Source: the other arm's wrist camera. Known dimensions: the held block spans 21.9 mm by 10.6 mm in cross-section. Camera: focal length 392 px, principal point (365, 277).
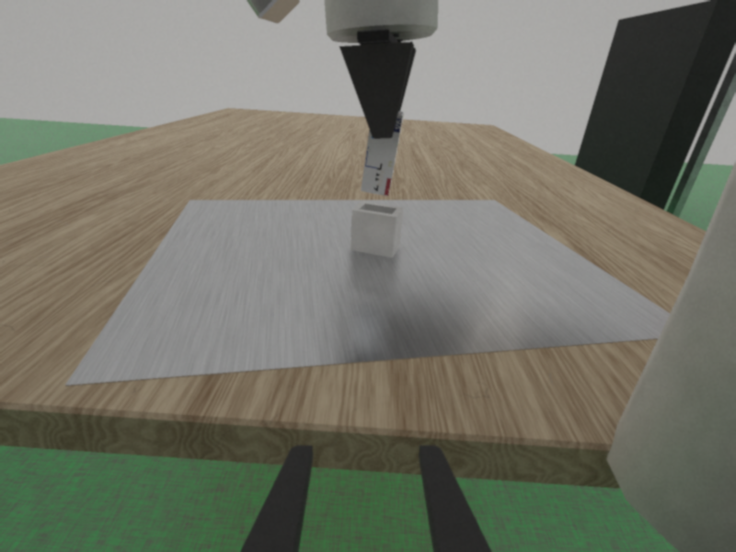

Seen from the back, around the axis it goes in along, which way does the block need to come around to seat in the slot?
Clockwise

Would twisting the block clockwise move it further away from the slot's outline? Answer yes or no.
No

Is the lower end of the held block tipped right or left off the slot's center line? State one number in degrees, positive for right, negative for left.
-5

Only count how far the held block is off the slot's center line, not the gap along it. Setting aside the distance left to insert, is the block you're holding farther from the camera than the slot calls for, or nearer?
Nearer

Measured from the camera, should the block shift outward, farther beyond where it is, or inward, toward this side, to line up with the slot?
Outward

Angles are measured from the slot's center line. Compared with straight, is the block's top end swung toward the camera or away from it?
The top end is swung toward the camera.

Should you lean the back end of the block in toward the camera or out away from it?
away

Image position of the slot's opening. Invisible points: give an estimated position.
(378, 208)

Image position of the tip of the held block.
(375, 191)

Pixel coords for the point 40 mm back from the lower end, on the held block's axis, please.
(383, 140)

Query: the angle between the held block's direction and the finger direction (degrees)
14°

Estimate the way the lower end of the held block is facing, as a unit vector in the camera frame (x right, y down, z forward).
[-0.13, 0.80, 0.59]

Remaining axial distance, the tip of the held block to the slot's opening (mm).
18 mm

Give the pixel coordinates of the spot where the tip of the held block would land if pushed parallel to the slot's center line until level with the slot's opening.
(373, 213)

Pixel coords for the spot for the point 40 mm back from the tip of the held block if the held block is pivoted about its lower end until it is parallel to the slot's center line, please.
(379, 138)
